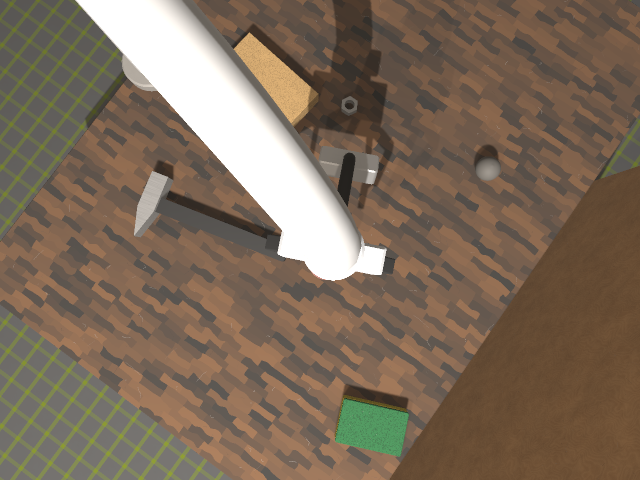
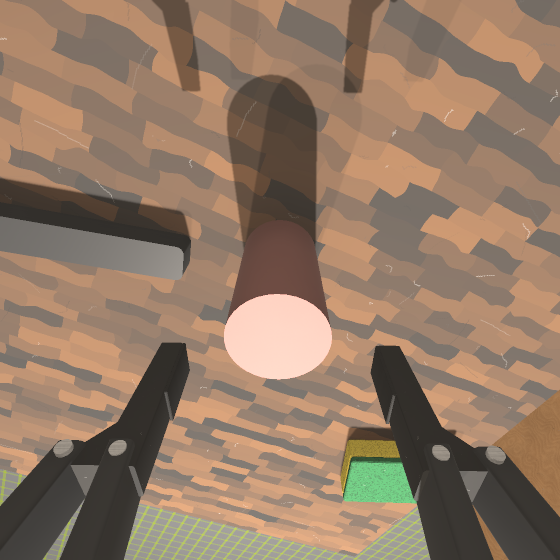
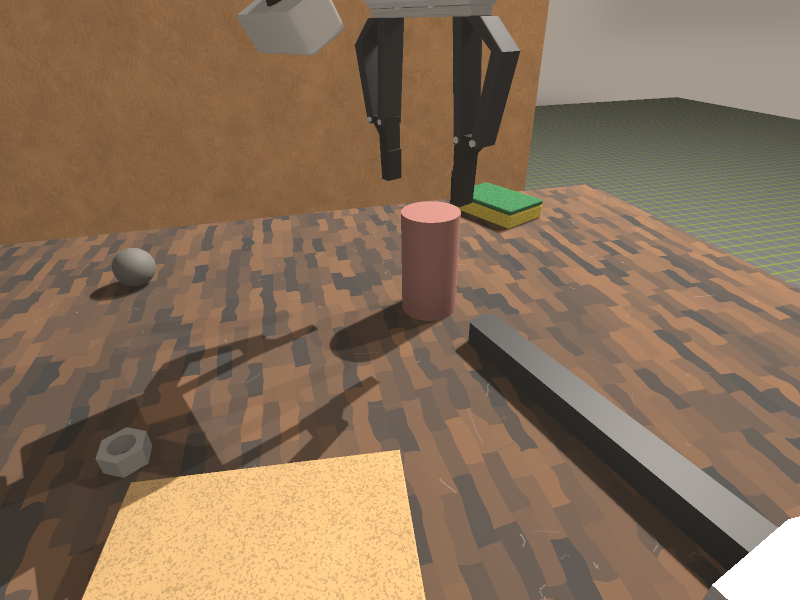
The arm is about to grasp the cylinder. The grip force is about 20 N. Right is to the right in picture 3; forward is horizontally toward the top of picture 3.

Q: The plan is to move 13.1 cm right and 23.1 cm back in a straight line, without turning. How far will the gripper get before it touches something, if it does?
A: All the way
